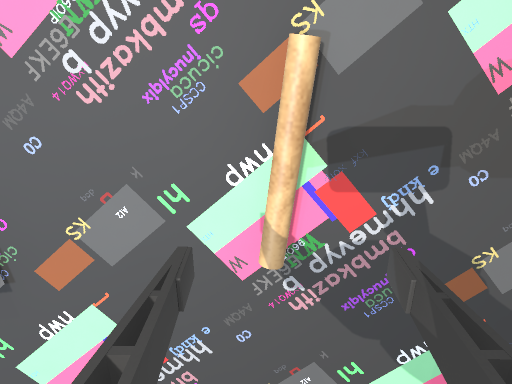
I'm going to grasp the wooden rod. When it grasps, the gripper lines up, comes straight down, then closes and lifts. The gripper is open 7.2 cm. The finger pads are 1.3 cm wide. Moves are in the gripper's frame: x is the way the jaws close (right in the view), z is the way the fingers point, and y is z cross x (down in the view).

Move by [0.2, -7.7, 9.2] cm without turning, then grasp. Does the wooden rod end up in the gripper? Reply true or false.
true
